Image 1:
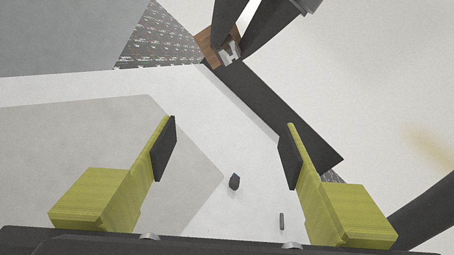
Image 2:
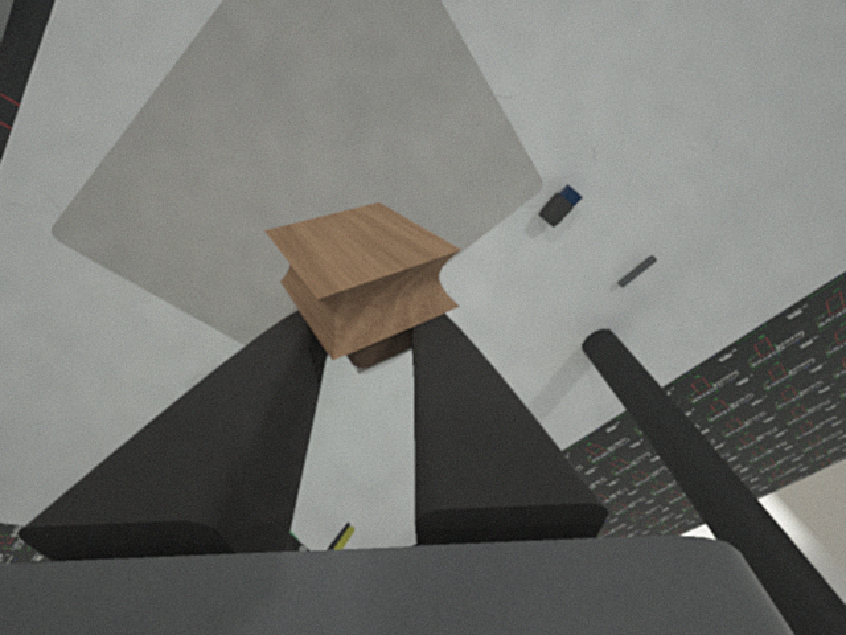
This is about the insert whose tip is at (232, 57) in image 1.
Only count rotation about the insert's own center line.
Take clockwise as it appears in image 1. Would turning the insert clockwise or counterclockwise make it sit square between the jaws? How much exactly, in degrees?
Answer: Counterclockwise, 31°
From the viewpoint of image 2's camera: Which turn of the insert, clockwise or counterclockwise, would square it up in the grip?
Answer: Clockwise
